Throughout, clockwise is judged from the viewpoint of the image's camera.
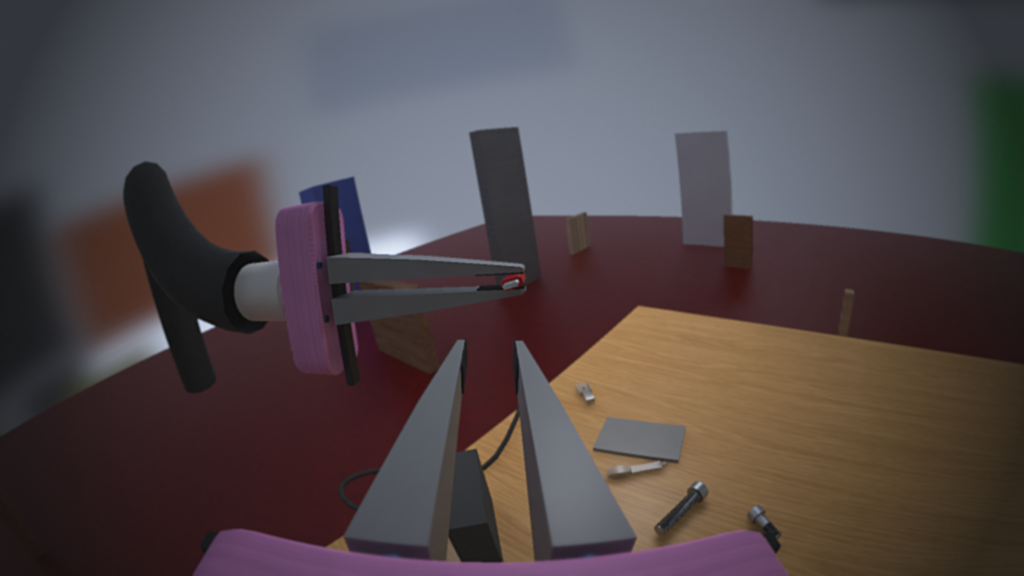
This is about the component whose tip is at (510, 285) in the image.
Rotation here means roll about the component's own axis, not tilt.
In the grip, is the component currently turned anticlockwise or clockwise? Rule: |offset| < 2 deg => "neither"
anticlockwise
